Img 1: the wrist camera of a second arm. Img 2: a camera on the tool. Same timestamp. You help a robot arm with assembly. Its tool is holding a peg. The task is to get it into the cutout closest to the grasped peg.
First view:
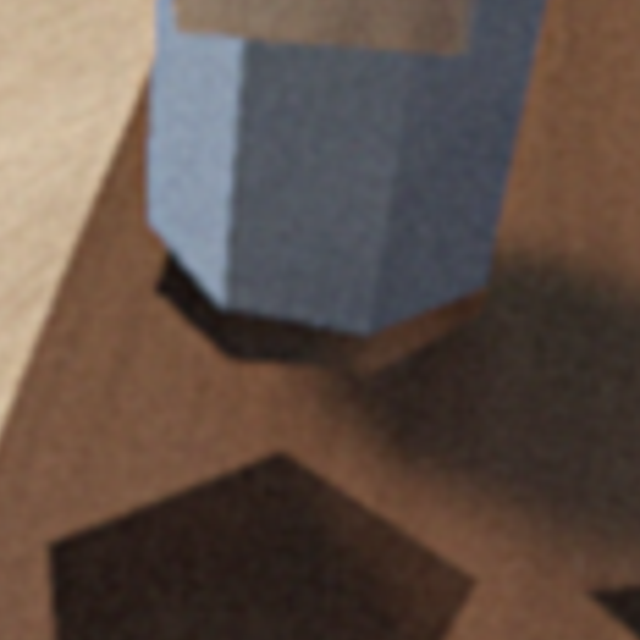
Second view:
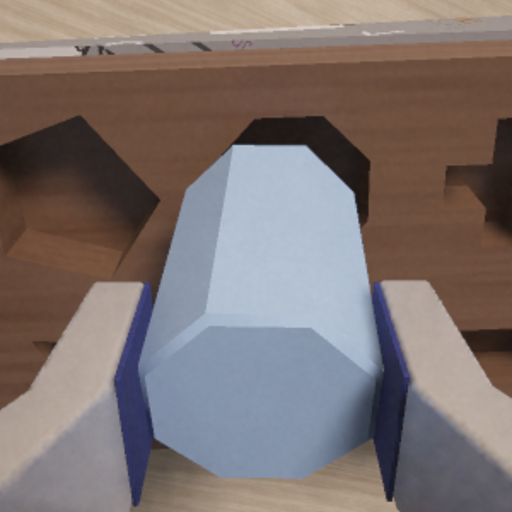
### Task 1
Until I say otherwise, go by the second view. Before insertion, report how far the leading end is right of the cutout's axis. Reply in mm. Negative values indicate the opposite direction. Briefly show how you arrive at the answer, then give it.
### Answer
Leading end at [270, 217], cutout at [291, 194]
Gap along the axis ≈ 9.9 mm
Pushed straight in, it lands at [269, 200]
Its miss has a component of 22.2 px left
Scale that way ≈ 4.31 px/mm
Offset = 22.2 / 4.31 = 5.2 mm
Answer: -5.2
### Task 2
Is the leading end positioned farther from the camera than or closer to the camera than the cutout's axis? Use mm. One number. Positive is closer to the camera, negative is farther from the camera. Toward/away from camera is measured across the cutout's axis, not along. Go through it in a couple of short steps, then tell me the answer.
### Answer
The second view: leading end at [270, 217], cutout at [291, 194]
The first view: leading end at [326, 216], cutout at [325, 258]
Let g be the gap along the axis, d the offset away from the second view's camera, and s the offset to the right in the second view
s ≈ -5.1 mm
In the second view it looks 4.4 mm out along the axis: 0.37 g + 0.93 d + 0.04 s = 4.4
In the first view it looks 4.5 mm out along the axis: 0.78 g - 0.08 d + 0.62 s = 4.5
Solving: g = 9.9 mm, d = 1.0 mm
Answer: -1.0
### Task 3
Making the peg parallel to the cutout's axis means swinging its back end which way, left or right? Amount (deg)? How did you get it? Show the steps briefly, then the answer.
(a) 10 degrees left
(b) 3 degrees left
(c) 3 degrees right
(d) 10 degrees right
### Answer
Leading end at [270, 217]
50 mm back along its center line: [261, 387]
If it were straight, that would be at [274, 352]
The difference has a component of 15.8 px left
At about 6.61 px/mm, that's 15.8 / 6.61 = 2.4 mm
Its back end leans asin(2.4 / 50) = 3° that way, so its leading end points right
Answer: c
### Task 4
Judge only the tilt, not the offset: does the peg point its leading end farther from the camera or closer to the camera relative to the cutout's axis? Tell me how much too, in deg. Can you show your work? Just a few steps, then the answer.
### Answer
Leading end at [270, 217]
50 mm back along its center line: [261, 387]
If it were straight, that would be at [274, 352]
The difference has a component of 35.3 px farther from the camera
At about 5.32 px/mm, that's 35.3 / 5.32 = 6.6 mm
Its back end leans asin(6.6 / 50) = 8° that way, so its leading end points closer to the camera
Answer: closer, 8 degrees
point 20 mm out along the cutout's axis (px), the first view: [319, 108]
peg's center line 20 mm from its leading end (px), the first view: [346, 61]
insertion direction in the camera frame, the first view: [0.01, 0.74, 0.68]
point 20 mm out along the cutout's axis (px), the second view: [295, 231]
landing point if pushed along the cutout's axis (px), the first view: [329, 288]
